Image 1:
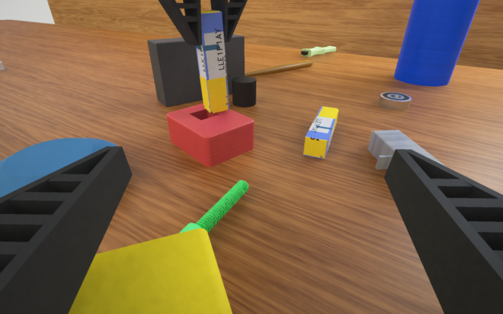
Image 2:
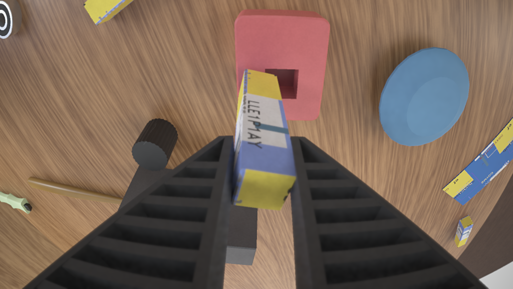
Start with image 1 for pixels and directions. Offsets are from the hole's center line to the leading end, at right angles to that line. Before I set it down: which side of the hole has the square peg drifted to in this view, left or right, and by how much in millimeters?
Right, 8 millimeters
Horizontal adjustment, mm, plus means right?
-8 mm
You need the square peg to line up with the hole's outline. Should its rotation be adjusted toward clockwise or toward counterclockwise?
It should be adjusted toward counterclockwise.
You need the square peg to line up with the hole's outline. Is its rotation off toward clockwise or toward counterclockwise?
It's off toward clockwise.
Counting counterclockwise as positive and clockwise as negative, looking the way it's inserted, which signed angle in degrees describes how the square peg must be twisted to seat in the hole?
13.9°
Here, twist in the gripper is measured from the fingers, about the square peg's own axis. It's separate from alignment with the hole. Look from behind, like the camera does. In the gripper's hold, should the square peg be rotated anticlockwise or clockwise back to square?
It should be rotated anticlockwise by 13.9 degrees.
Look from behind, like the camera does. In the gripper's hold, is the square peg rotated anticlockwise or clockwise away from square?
It's rotated clockwise by 13.9 degrees.
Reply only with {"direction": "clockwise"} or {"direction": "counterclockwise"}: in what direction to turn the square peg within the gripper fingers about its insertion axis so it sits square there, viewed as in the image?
{"direction": "counterclockwise"}
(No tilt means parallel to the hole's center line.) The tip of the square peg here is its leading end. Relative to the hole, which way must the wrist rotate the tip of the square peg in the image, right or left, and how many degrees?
Left, 2.6 degrees
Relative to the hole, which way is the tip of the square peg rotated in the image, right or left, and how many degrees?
Right, 2.6 degrees
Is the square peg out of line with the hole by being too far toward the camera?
No
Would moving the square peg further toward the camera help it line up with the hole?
Yes
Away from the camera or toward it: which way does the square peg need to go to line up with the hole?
toward
